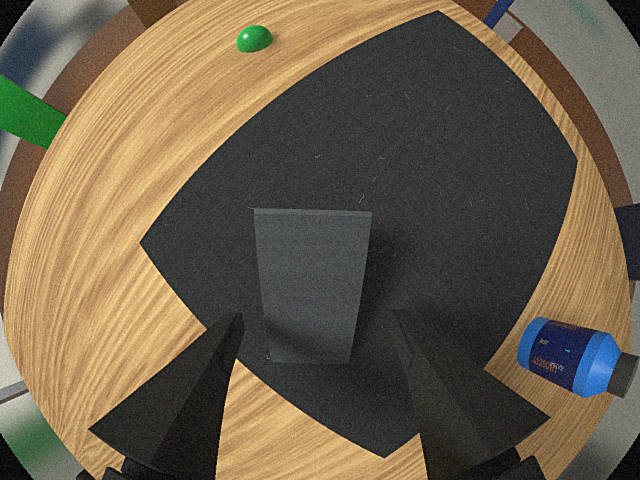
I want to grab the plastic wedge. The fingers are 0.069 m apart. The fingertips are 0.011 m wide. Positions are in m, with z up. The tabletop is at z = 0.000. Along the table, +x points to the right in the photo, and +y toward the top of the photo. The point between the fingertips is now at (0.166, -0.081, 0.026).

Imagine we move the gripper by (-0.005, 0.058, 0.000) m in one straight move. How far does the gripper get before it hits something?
All the way

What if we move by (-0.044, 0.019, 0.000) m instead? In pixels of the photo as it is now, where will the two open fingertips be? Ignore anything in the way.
(166, 276) and (295, 279)
